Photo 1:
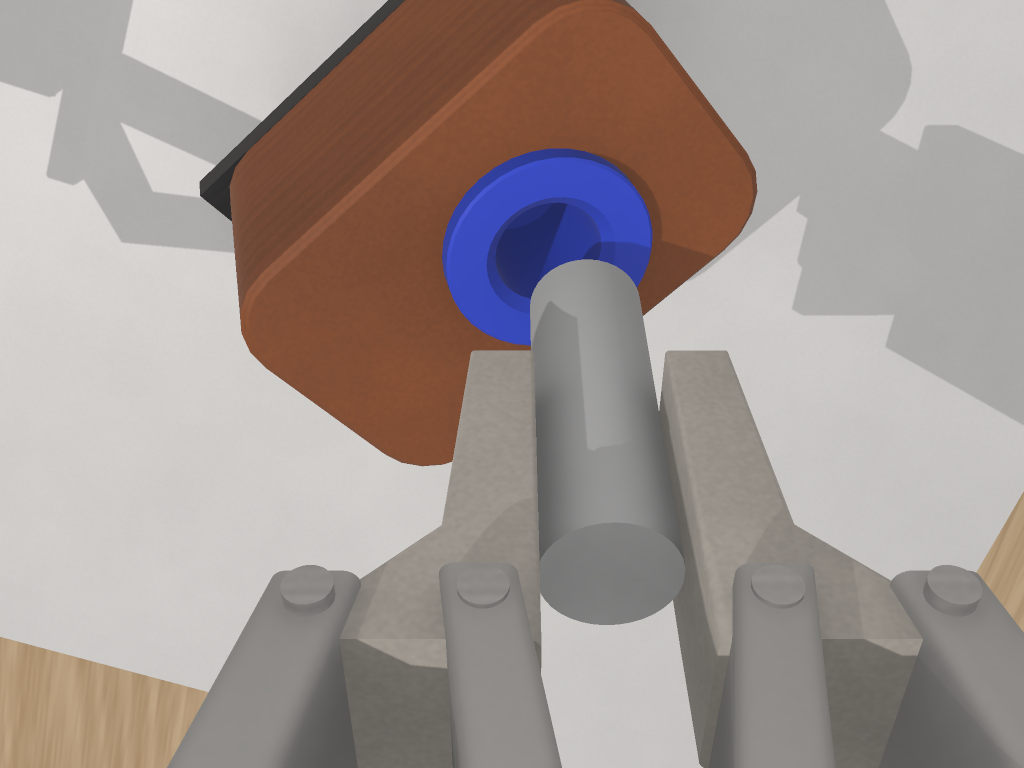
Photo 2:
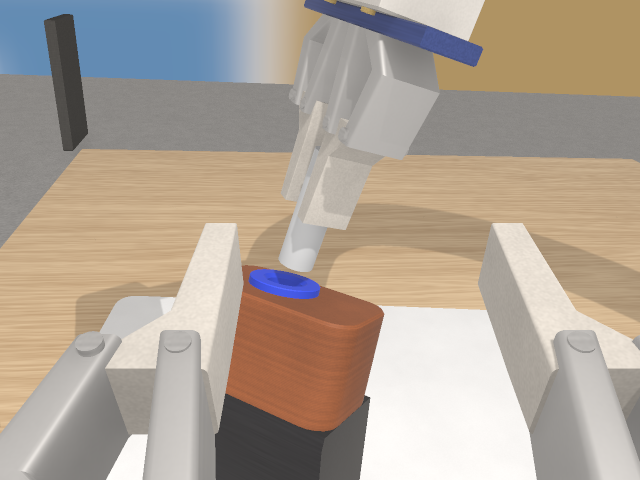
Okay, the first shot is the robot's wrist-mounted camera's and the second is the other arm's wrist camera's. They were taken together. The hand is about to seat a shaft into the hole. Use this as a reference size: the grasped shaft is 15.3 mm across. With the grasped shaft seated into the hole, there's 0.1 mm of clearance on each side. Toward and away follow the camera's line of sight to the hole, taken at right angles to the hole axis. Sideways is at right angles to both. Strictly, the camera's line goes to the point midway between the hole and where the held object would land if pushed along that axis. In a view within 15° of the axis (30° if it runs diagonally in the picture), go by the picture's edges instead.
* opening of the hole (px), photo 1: (551, 258)
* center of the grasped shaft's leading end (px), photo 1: (585, 306)
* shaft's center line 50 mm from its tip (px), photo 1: (610, 575)
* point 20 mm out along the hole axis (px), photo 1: (593, 335)
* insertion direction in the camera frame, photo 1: [-0.24, -0.58, 0.78]
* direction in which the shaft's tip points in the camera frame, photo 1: [0.00, -0.61, 0.79]
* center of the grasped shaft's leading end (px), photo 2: (295, 262)
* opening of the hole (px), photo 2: (285, 279)
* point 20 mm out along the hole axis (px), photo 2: (295, 233)
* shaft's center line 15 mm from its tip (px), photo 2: (306, 231)
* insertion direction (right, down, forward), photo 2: [-0.21, 0.96, 0.16]
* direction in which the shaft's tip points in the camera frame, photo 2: [-0.32, 0.88, 0.36]
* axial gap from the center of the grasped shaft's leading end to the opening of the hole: 6.9 mm
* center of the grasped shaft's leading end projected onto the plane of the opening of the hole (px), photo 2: (292, 278)
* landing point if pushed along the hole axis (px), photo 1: (571, 281)
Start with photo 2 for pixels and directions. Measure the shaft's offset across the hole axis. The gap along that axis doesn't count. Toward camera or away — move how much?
4.5 mm toward the camera.
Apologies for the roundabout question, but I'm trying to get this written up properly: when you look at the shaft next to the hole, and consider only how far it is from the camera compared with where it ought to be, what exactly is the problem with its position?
It's too far from the camera
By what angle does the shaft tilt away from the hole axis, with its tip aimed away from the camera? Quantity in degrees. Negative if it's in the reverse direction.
+12
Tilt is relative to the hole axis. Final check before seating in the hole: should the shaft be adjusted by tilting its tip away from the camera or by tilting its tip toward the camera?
It should be adjusted by tilting its tip 12° toward the camera.
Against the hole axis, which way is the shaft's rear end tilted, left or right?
right
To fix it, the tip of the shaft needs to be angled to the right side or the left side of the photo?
It needs to be angled to the right side.
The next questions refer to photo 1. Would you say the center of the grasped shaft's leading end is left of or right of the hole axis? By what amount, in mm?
right, 0.8 mm
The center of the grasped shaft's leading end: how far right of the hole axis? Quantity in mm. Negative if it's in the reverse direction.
+0.8
